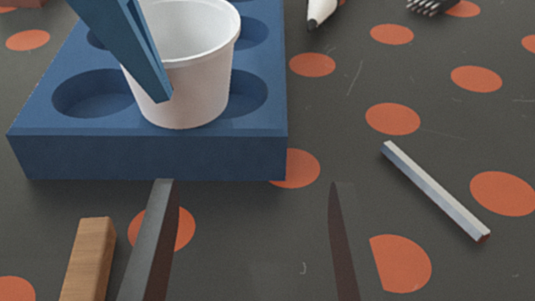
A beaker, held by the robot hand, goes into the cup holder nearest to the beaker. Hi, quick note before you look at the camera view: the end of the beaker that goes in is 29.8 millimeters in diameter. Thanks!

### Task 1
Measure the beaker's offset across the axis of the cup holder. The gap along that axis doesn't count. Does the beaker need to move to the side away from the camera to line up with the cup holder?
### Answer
Yes

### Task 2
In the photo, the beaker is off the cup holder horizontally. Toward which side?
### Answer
The left side

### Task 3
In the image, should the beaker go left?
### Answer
No

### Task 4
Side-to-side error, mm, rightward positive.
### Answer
-14 mm

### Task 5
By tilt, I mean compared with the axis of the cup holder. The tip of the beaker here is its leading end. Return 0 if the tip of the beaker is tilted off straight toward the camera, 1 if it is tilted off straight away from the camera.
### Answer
1

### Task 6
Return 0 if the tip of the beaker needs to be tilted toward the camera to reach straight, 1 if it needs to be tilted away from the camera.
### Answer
0

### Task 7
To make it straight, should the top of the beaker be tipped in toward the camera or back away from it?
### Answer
It should be tipped 3.5 degrees back away from the camera.
